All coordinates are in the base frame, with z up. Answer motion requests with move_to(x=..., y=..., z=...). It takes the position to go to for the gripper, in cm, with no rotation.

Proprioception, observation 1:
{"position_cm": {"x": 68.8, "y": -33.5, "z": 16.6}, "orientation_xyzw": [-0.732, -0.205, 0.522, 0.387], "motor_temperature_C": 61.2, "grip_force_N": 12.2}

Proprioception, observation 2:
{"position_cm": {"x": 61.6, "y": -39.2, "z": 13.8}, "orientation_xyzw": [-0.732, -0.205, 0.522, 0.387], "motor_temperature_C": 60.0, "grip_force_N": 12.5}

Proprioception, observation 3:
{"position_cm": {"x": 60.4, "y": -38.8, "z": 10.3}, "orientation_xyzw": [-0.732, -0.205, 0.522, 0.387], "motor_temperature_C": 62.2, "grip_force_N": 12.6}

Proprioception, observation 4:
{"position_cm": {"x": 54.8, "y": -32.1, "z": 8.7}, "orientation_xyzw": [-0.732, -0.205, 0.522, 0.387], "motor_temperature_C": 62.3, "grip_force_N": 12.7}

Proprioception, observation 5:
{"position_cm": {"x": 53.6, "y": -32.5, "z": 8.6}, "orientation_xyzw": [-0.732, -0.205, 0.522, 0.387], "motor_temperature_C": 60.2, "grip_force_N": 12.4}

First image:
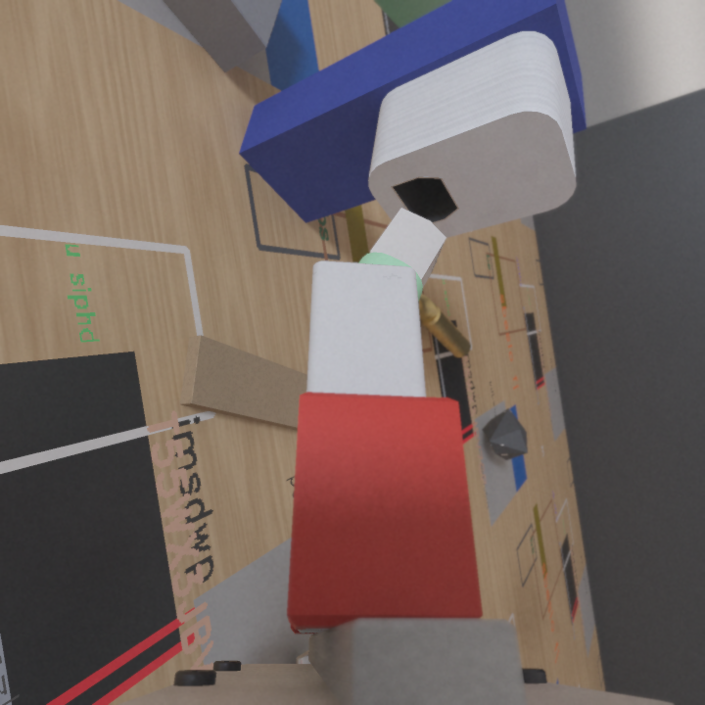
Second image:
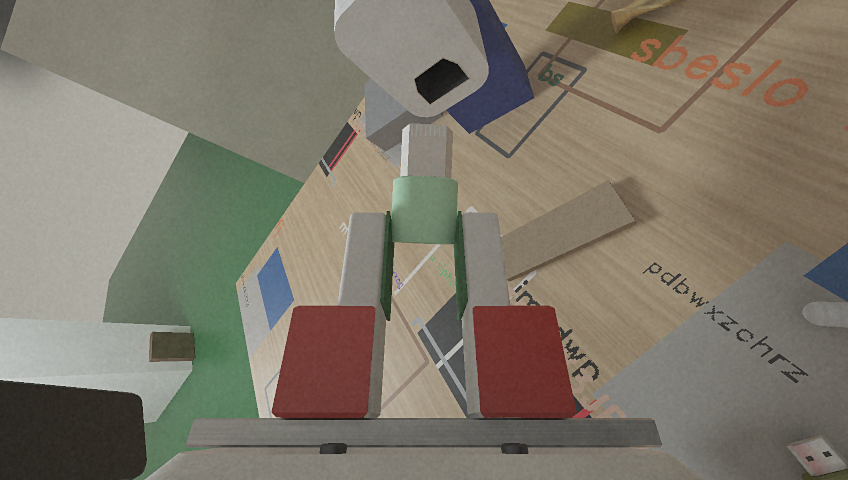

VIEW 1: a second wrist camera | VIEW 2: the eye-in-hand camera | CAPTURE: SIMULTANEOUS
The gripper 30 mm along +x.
move_to(x=56.6, y=-32.5, z=8.6)
